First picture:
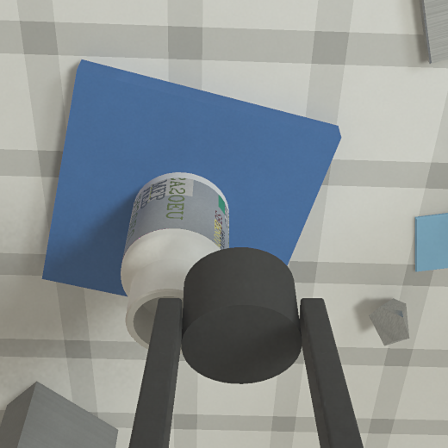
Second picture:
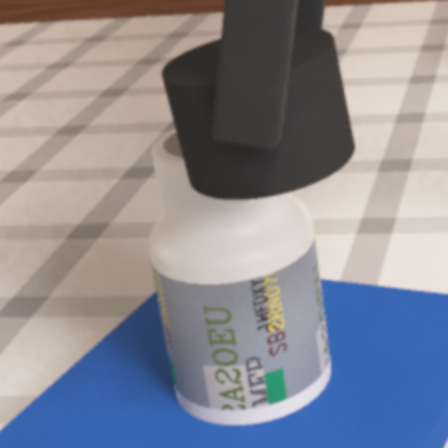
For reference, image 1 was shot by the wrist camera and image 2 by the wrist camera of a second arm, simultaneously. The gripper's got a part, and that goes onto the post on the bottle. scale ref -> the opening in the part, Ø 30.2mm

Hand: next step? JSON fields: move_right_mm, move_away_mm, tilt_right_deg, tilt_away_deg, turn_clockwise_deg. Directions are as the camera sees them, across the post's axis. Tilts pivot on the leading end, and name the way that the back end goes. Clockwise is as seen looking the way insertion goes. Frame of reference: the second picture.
{"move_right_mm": -10.8, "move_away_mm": 25.8, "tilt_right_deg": 5, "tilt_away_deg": 0, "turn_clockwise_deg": 0}
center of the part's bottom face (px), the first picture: x=239, y=287
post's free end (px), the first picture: x=170, y=324
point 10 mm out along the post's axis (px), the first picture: x=168, y=346
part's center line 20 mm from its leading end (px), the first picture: x=241, y=338
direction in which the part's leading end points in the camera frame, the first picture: [-0.02, -0.64, 0.77]
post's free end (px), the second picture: x=216, y=137
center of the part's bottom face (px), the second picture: x=272, y=162
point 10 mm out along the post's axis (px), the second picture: x=210, y=95
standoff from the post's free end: 2.5 mm
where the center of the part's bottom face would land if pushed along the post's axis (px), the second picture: x=274, y=174
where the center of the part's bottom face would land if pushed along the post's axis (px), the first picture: x=239, y=282
